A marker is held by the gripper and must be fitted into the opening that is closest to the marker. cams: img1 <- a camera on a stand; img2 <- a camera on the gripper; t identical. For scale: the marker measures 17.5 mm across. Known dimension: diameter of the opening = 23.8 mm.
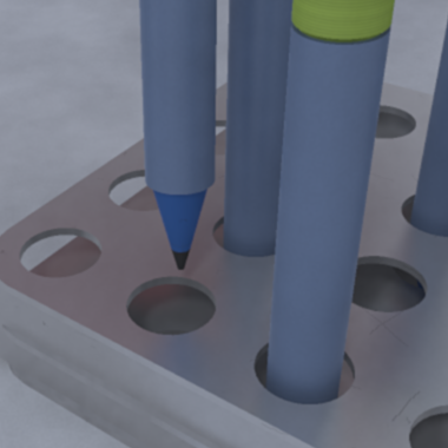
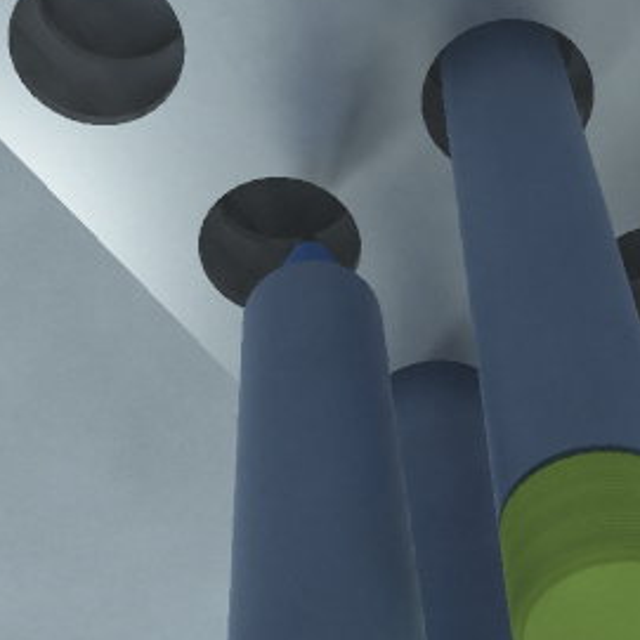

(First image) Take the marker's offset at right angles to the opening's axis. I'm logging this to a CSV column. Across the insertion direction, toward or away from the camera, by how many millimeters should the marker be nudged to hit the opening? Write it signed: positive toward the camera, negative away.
7
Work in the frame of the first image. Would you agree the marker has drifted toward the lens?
No
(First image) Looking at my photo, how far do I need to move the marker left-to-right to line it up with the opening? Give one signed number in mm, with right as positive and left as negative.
-3 mm
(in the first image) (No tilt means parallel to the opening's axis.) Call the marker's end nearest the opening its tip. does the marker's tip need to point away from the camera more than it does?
yes
